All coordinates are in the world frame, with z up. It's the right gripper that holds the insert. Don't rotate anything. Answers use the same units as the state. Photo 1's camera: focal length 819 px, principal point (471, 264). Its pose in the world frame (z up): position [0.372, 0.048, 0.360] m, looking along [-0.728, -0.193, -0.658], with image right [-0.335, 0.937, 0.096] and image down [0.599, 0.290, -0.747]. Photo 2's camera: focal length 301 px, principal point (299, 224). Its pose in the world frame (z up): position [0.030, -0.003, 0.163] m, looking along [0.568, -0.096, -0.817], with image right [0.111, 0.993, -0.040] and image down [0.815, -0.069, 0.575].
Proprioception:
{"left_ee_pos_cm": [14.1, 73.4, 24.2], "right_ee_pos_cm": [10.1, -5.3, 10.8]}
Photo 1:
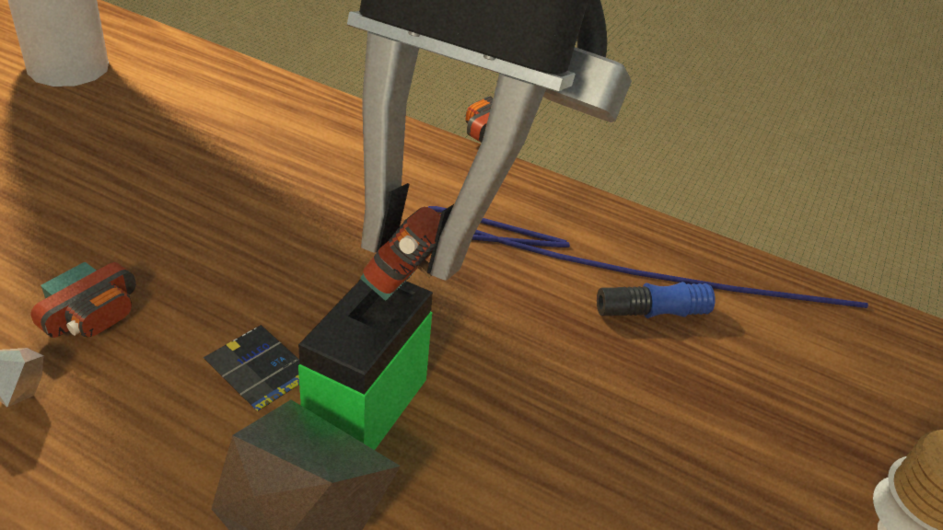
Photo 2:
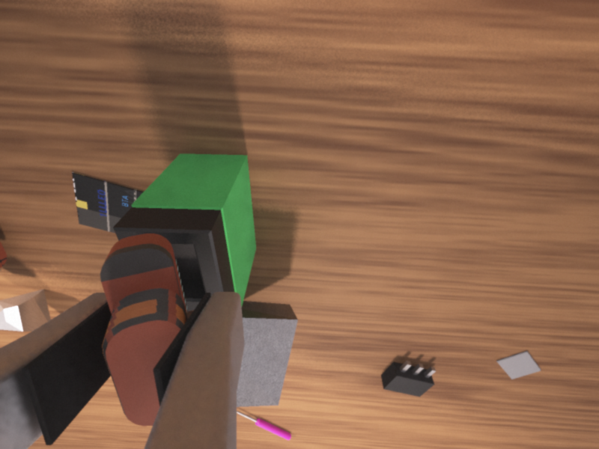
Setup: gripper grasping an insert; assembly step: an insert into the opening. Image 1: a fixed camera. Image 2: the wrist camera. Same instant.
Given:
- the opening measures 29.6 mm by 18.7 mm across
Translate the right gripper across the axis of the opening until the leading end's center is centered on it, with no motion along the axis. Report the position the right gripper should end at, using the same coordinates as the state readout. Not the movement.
[10.4, -5.3, 10.8]
